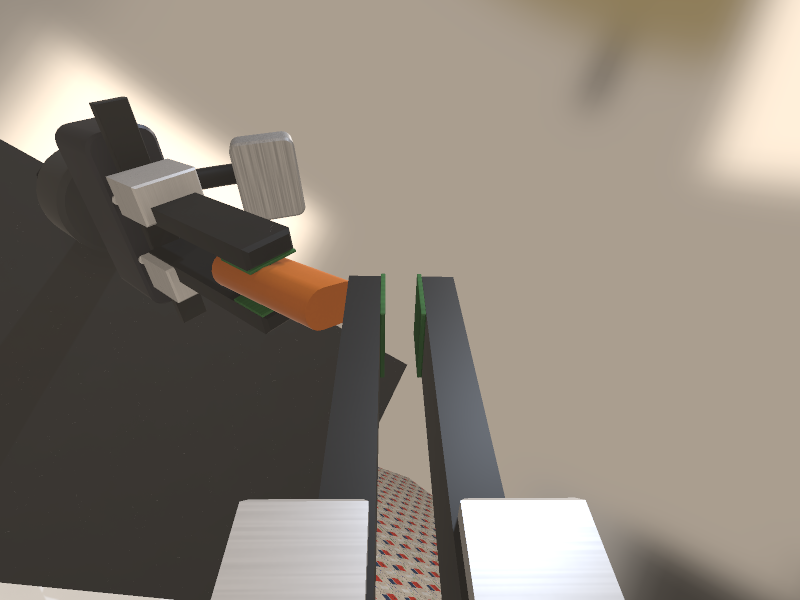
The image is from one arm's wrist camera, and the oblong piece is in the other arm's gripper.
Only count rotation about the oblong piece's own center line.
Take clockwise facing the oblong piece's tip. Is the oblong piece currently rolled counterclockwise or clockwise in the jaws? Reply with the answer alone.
clockwise
